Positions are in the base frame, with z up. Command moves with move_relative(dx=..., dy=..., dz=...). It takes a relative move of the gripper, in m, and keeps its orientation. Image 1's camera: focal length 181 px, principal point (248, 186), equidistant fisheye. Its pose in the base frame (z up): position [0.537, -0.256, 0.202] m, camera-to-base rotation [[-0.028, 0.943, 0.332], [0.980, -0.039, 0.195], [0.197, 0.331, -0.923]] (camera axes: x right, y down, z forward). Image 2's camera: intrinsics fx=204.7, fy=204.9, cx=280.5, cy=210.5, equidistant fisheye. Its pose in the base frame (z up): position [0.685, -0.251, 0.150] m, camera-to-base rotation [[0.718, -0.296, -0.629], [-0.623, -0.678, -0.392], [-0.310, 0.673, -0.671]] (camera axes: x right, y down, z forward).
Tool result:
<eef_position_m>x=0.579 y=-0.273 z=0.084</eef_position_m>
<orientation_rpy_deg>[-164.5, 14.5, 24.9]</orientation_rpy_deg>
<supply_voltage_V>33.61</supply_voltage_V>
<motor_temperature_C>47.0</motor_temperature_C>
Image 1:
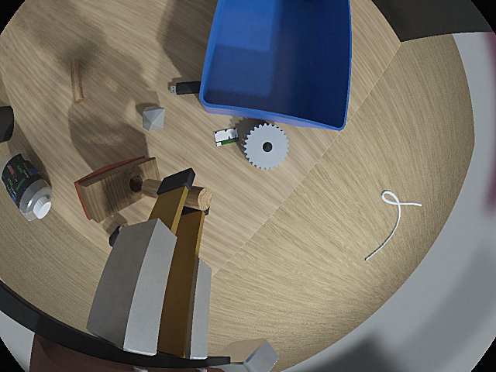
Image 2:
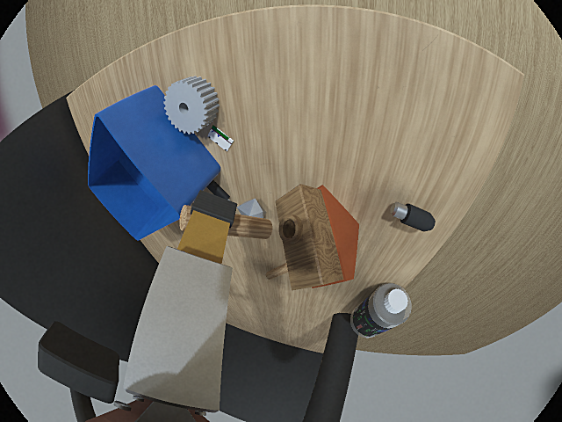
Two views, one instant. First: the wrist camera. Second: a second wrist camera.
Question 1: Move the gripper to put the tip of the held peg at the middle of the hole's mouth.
move_relative(dx=0.001, dy=-0.017, dz=-0.015)

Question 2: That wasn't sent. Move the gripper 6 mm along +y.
move_relative(dx=0.000, dy=0.006, dz=0.000)
